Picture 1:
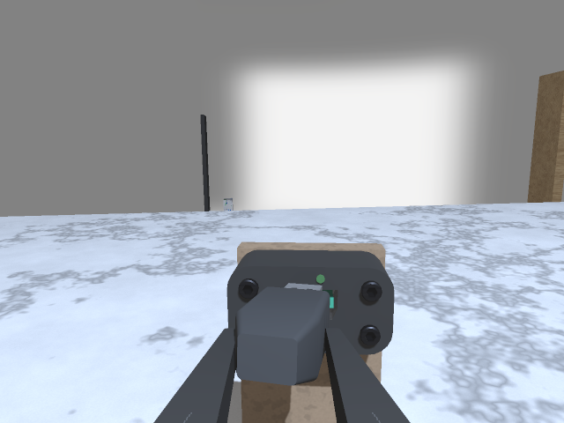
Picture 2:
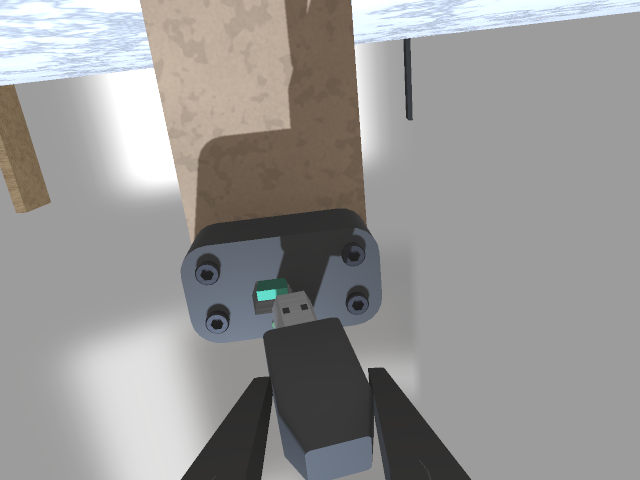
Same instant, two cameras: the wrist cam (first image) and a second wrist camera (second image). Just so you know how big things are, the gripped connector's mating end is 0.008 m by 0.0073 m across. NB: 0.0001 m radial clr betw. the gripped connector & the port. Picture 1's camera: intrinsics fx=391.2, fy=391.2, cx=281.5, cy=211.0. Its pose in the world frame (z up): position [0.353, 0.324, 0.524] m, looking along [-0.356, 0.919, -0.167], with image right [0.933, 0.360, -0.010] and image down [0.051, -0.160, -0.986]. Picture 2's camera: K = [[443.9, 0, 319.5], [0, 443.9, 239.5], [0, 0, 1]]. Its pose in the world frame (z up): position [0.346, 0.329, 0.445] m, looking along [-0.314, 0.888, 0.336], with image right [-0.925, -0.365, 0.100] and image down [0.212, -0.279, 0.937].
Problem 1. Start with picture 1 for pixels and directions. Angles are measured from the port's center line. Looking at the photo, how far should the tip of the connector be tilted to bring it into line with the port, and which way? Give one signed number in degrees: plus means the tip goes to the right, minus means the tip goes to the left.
-8°

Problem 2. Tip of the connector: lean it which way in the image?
Left

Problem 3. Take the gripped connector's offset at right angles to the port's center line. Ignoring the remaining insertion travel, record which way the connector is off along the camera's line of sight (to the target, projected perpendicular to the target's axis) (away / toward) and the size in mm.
Toward, 2 mm

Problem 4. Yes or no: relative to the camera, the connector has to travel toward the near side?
No

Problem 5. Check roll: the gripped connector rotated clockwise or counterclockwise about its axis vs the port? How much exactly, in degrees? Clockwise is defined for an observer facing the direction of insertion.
Clockwise, 1°

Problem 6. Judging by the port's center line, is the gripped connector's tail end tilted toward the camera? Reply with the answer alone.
Yes

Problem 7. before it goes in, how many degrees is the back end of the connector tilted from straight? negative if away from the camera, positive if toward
+8°
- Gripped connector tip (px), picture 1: (305,299)
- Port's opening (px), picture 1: (320,304)
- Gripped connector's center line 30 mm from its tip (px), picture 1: (276,344)
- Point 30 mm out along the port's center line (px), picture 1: (322,377)
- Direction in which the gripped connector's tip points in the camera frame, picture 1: [0.21, -0.02, 0.98]
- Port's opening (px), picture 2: (272,296)
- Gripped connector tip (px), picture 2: (291,307)
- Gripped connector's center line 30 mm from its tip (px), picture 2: (328,424)
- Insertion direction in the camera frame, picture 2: [-0.09, -0.33, 0.94]
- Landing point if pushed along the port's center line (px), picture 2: (291,302)
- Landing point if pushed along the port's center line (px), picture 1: (305,296)

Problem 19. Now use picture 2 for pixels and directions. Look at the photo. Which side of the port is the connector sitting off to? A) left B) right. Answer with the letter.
B

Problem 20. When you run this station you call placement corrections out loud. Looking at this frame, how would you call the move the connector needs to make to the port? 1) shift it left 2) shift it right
1
